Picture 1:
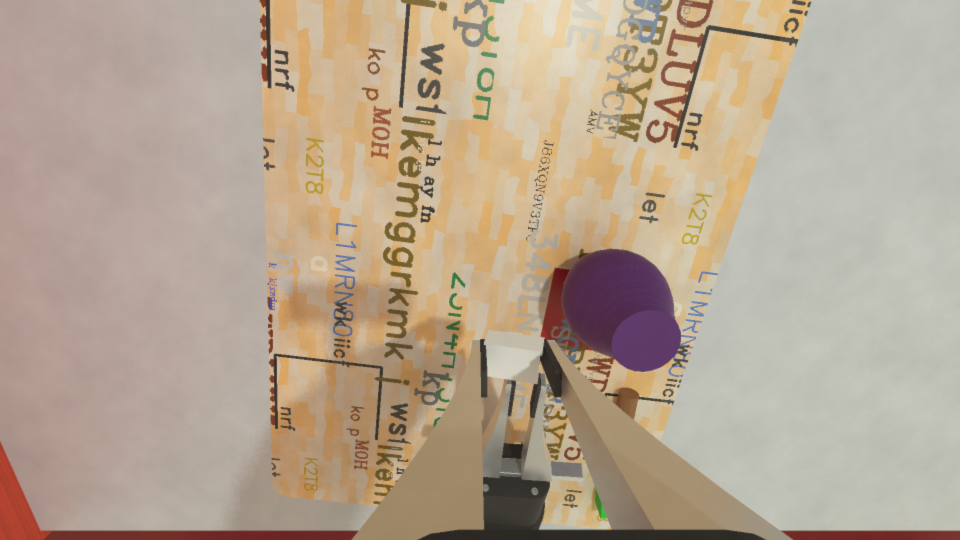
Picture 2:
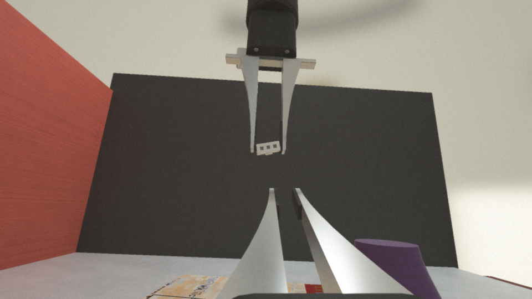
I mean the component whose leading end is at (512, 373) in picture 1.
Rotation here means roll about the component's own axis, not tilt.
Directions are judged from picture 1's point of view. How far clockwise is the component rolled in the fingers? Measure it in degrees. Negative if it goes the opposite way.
12
